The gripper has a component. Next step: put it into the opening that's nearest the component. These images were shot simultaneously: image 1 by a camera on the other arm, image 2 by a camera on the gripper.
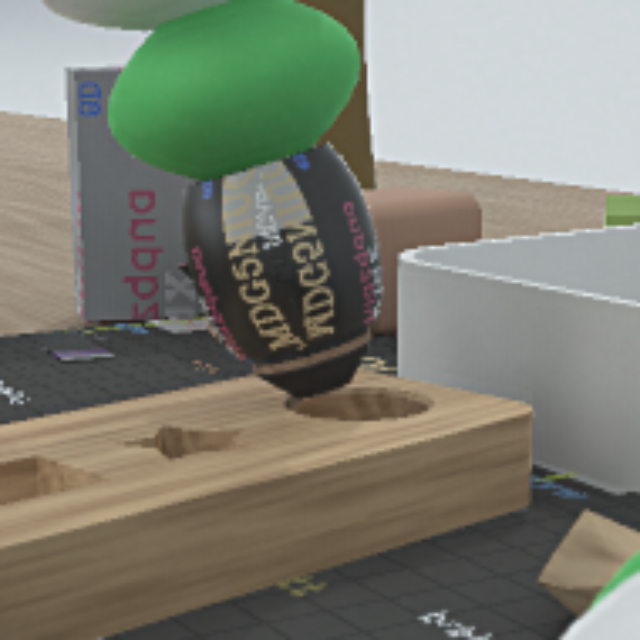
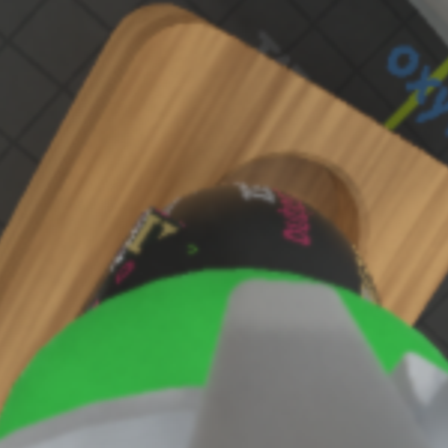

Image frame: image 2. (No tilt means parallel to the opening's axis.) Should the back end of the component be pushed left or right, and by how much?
Right, 16°
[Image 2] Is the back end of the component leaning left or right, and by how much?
Left, 16°
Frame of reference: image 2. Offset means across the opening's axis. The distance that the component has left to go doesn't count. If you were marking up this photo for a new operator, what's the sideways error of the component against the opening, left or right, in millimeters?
Left, 6 mm
